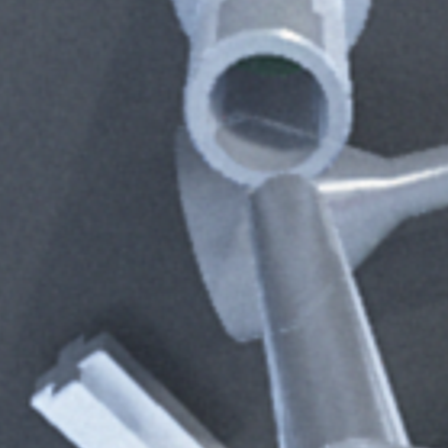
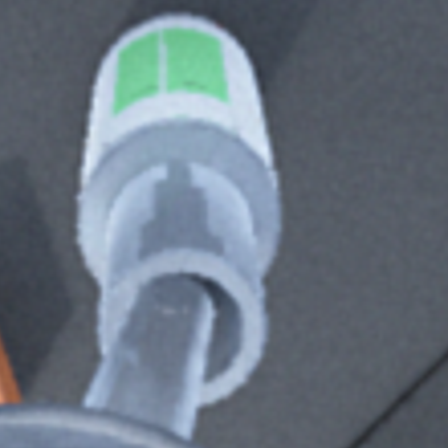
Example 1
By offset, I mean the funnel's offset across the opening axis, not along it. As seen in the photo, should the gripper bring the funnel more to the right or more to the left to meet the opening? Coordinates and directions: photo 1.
It should bring it more to the left.

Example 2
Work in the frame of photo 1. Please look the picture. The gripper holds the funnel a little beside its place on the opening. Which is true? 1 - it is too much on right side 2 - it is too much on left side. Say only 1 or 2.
1

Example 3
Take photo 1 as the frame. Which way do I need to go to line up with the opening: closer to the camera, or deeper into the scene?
Closer to the camera.

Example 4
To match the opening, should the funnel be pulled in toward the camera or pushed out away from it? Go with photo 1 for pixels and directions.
Pulled in

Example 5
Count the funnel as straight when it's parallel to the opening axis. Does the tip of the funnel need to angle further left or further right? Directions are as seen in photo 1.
Further right

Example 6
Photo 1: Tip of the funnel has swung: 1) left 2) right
1
